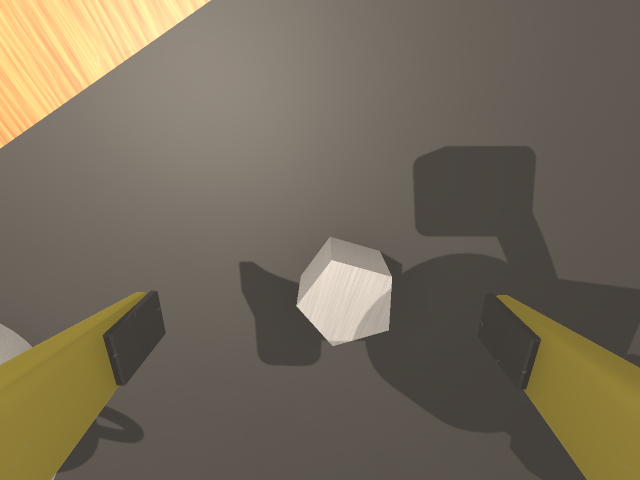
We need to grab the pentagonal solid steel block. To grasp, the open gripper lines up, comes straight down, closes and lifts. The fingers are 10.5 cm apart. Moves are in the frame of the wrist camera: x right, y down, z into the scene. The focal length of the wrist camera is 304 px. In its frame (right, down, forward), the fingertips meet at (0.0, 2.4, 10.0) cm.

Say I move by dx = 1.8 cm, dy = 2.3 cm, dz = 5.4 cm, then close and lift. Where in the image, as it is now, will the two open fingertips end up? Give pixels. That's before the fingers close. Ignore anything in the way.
(252, 332) and (459, 334)

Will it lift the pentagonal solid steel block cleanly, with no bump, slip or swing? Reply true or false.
false
